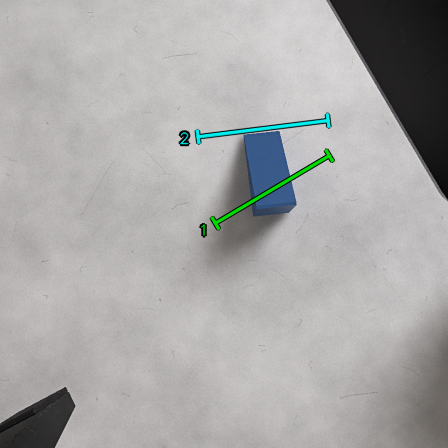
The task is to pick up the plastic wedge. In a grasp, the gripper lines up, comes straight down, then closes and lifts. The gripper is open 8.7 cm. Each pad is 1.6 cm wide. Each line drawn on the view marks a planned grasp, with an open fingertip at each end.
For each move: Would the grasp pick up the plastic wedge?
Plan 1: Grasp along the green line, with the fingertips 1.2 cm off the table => Yes
